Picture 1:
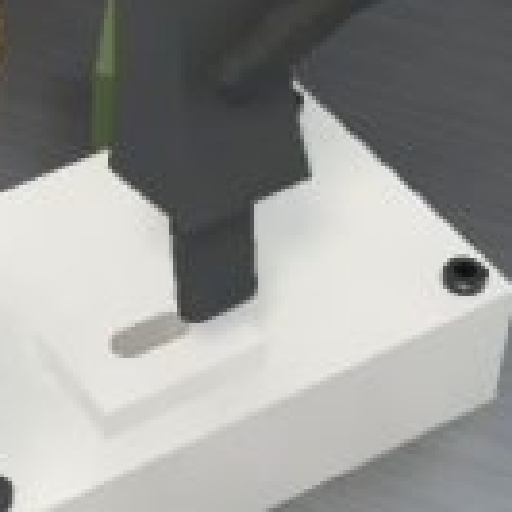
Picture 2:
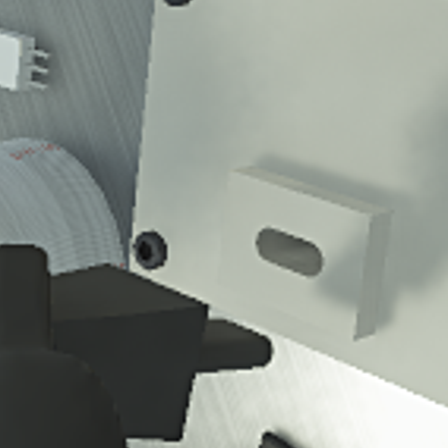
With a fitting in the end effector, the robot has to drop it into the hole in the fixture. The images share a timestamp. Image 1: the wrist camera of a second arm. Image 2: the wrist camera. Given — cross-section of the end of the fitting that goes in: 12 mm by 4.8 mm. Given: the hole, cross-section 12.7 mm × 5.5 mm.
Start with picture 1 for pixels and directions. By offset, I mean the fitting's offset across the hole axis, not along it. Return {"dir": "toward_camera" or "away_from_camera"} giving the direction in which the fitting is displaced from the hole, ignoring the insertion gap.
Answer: {"dir": "toward_camera"}

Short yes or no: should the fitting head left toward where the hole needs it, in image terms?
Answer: Yes

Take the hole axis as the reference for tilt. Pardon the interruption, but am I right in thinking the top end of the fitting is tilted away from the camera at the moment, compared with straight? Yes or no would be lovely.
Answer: Yes

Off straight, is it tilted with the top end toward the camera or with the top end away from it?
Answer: Top away

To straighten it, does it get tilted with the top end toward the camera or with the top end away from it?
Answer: Top toward

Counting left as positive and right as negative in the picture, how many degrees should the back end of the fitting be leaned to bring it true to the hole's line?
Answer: -6°

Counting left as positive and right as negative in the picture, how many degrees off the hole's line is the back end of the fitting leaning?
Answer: 6°

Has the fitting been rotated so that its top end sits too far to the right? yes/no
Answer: no

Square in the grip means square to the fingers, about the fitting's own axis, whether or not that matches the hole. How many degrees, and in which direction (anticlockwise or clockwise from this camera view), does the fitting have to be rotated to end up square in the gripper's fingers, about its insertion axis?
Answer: 9°, clockwise

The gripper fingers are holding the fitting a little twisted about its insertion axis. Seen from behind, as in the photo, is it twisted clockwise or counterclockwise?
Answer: Counterclockwise

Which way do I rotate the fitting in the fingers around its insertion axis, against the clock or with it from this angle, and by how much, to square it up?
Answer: With the clock, 9°
